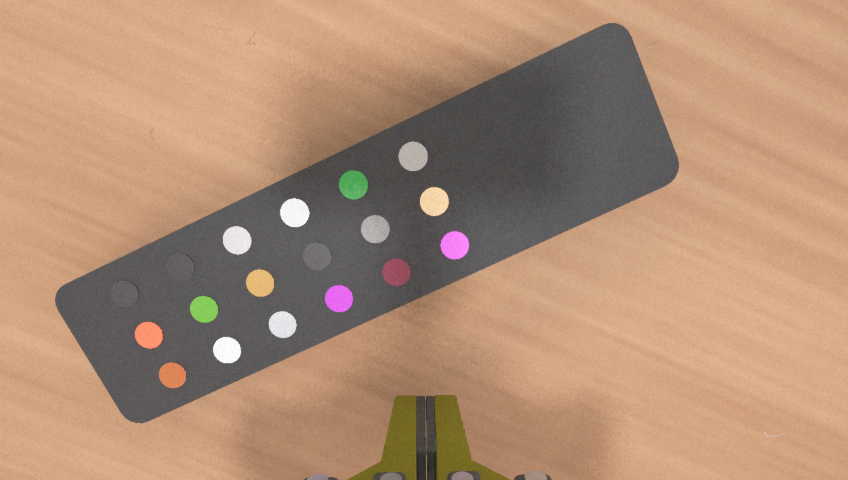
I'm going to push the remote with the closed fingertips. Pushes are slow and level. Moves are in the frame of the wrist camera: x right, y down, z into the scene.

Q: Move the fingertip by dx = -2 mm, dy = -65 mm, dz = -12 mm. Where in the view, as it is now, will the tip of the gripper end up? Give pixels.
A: (419, 170)

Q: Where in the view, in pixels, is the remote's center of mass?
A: (364, 230)

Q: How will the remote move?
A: It slides, and turns counterclockwise by about 20° (seen from above).

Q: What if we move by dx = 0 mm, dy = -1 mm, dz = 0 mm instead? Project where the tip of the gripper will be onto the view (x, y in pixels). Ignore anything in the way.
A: (425, 405)

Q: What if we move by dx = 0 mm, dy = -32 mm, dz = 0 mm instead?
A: (425, 294)

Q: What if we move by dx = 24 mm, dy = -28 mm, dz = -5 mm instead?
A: (514, 310)
